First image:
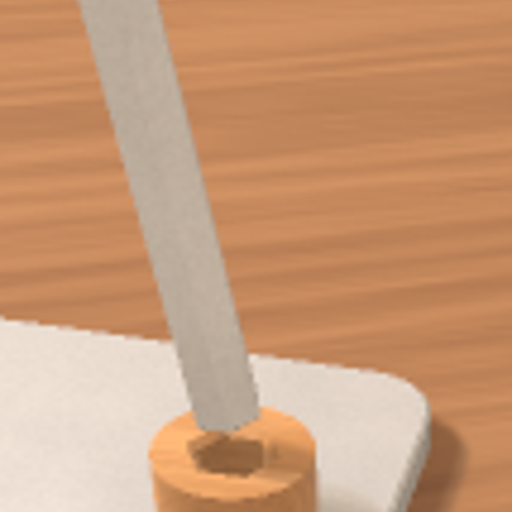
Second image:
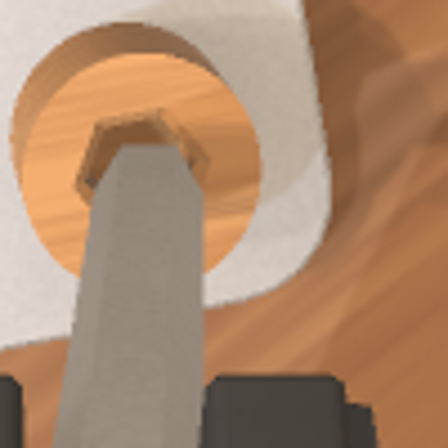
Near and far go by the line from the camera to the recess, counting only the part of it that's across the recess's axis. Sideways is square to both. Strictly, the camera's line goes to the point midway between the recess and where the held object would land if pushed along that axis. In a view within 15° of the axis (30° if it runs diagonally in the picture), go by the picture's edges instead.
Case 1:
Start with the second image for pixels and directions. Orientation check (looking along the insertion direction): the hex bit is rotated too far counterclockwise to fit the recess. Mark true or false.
False

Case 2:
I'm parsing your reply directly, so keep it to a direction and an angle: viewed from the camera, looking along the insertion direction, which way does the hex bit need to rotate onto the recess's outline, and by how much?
counterclockwise 10°

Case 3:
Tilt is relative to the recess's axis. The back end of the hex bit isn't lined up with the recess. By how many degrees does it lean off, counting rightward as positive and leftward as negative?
-9°

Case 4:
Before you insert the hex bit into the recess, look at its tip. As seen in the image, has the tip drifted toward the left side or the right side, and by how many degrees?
The right side, 9 degrees
